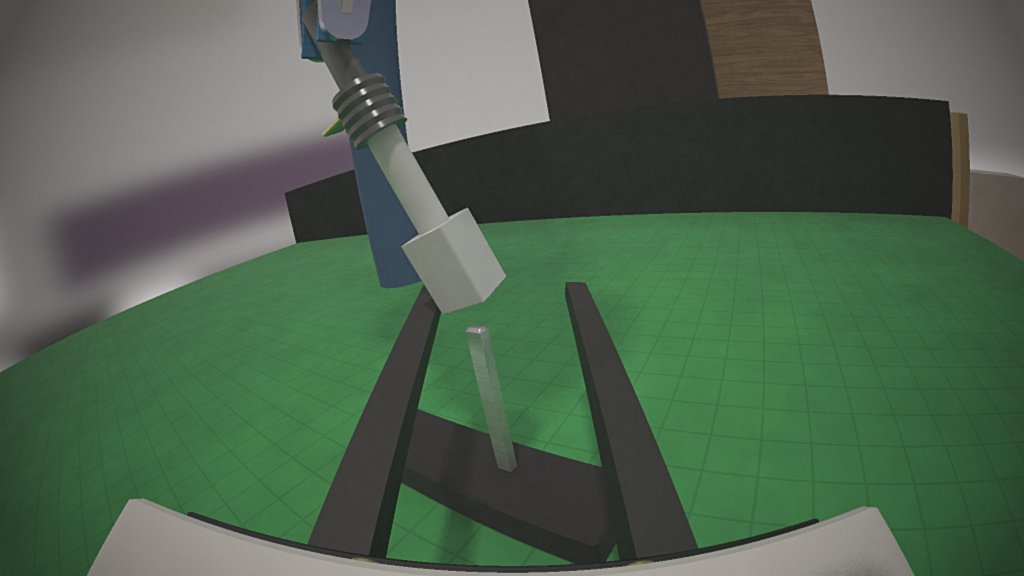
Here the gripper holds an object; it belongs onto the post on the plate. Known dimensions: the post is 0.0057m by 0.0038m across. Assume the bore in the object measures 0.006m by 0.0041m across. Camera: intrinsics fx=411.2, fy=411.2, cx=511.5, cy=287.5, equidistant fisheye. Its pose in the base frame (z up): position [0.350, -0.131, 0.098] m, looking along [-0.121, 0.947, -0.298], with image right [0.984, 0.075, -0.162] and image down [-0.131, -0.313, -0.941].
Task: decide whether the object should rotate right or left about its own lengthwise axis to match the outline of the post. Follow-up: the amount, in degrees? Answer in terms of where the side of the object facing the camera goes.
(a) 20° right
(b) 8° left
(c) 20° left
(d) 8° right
b

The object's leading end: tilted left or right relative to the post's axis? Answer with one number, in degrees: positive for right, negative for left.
19

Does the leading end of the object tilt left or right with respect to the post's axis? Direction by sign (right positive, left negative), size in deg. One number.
19

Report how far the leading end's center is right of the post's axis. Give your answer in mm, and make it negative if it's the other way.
1.4

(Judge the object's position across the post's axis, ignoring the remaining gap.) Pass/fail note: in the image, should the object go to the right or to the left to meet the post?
To the left

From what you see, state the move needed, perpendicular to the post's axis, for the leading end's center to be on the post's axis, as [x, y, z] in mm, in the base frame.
[-0.4, -4.4, 0.0]

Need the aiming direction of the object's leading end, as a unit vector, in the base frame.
[0.32, 0.05, -0.95]

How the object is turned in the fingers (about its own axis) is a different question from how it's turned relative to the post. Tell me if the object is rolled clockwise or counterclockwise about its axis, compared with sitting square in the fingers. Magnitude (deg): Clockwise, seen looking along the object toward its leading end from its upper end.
20° counterclockwise

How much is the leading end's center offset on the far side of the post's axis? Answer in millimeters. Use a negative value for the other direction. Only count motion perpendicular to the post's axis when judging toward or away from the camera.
4.2

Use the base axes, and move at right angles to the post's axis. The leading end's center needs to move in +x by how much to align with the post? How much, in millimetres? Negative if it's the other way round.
-0.4

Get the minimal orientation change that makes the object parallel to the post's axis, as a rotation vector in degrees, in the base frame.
[-3, 19, 0]

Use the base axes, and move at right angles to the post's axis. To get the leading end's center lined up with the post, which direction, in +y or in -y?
-y
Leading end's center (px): (474, 295)
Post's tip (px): (476, 326)
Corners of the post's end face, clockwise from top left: (465, 328), (473, 323), (486, 325), (479, 330)
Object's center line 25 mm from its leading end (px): (431, 221)
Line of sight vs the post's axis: 68°
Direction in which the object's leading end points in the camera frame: [0.47, 0.83, 0.29]
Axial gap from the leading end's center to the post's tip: 8.1 mm
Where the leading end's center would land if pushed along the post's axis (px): (479, 320)
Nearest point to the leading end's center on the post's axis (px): (470, 300)
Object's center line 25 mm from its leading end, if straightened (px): (458, 211)
